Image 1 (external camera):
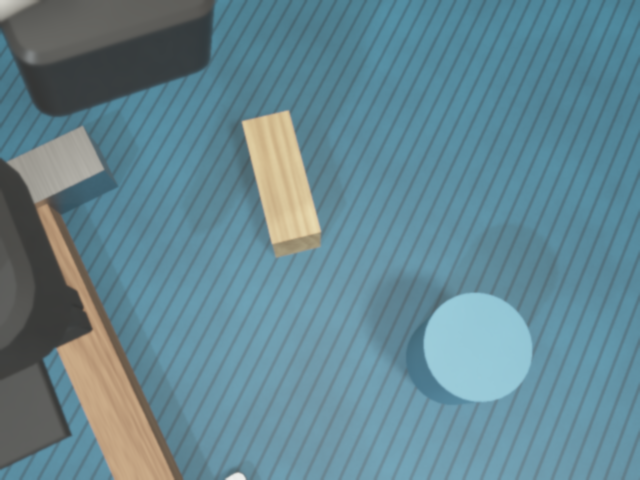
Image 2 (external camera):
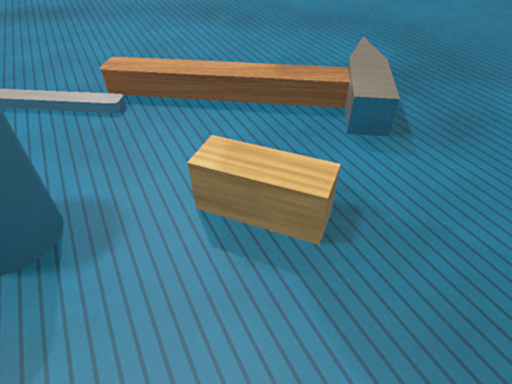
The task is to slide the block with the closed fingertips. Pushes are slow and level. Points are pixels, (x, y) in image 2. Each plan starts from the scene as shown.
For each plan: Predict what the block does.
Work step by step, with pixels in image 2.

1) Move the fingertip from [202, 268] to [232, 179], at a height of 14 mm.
Center of mass: [263, 187]
Looking along the push, its line passes 18 mm left of the center of mass.
Pushing on the left turns it clockwise.
Answer: It slides, and turns clockwise by about 35° (seen from above).

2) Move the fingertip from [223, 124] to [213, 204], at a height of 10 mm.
Center of mass: [263, 187]
Looking along the push, its line passes 27 mm right of the center of mass.
Pushing on the right turns it counterclockwise.
Answer: It slides, and turns counterclockwise by about 45° (seen from above).

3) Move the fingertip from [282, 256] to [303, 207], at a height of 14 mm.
Center of mass: [263, 187]
Looking along the push, its line passes 24 mm right of the center of mass.
Pushing on the right turns it counterclockwise.
Answer: It slides, and turns counterclockwise by about 25° (seen from above).

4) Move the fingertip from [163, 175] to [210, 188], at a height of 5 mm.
Center of mass: [263, 187]
The line of the push goes through the center of mass.
That leaves almost no lever to turn it.
Answer: It slides along with almost no turn.

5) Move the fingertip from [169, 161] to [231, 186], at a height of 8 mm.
Center of mass: [263, 187]
The line of the push goes through the center of mass.
That leaves almost no lever to turn it.
Answer: It slides along with almost no turn.
